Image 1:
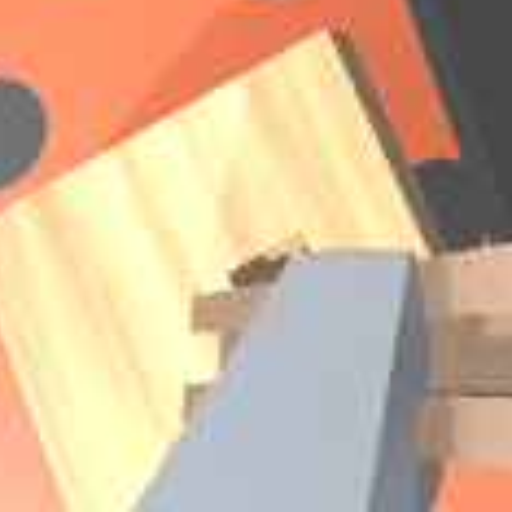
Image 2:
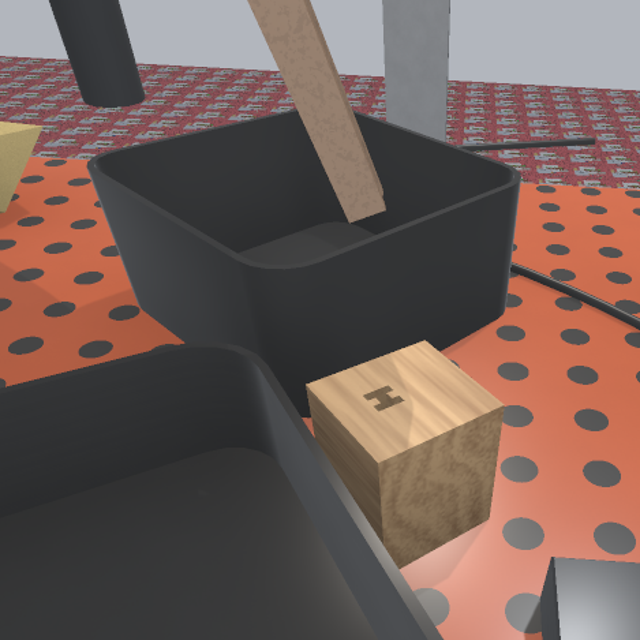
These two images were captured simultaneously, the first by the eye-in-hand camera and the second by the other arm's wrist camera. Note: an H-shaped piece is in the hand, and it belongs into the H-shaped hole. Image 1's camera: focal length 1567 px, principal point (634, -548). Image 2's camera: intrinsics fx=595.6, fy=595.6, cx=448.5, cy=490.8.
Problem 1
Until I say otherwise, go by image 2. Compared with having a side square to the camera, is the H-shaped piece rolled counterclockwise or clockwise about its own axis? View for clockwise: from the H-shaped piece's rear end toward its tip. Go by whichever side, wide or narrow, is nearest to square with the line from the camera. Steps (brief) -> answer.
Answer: Across its tip, its midline runs from (348, 212) to (384, 199)
Square to the camera, that would run from (348, 213) to (383, 197)
So it's rolled about 9° clockwise
Final answer: Clockwise

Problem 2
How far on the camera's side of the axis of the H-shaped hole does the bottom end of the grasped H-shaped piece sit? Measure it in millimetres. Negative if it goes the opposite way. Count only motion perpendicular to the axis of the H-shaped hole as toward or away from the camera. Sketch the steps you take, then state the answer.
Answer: Tip at (366, 205), H-shaped hole at (383, 398)
Gap along the axis ≈ 46.6 mm
Pushed straight in, it lands at (378, 403)
Its miss has a component of 5.3 px closer to the camera
Scale that way ≈ 2.56 px/mm
Offset = 5.3 / 2.56 = 2.1 mm
Final answer: +2.1

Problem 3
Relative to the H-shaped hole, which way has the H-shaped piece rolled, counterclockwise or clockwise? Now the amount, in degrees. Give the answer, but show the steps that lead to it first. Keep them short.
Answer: Across its tip, its midline runs from (348, 212) to (384, 199)
Matched to the H-shaped hole, that would run from (351, 216) to (381, 195)
So it's rolled about 29° clockwise
Final answer: Clockwise, 29 degrees

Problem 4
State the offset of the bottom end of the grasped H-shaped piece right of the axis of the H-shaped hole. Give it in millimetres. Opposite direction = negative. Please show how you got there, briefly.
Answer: Tip at (366, 205), H-shaped hole at (383, 398)
Gap along the axis ≈ 46.6 mm
Pushed straight in, it lands at (378, 403)
Its miss has a component of 5.5 px left
Scale that way ≈ 4.11 px/mm
Offset = 5.5 / 4.11 = 1.3 mm
Final answer: -1.3

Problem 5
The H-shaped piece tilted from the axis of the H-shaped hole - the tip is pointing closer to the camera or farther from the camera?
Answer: Farther

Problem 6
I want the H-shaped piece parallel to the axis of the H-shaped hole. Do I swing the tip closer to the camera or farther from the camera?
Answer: Closer
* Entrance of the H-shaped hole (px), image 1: (281, 290)
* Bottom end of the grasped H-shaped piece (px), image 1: (241, 356)
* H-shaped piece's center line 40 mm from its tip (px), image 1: (446, 352)
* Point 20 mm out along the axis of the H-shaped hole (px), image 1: (259, 325)
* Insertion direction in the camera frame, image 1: [-0.12, 0.35, 0.93]
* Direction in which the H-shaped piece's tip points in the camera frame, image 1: [-0.43, 0.45, 0.78]
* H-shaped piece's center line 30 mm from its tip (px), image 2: (287, 19)
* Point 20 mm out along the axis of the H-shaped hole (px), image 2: (379, 326)
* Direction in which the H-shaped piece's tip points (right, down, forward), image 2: [0.27, 0.51, 0.82]
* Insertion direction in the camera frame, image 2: [-0.04, 0.68, 0.73]
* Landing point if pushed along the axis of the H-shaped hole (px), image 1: (298, 265)

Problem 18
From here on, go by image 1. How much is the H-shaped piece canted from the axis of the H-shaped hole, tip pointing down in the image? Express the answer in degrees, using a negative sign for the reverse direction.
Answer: +8
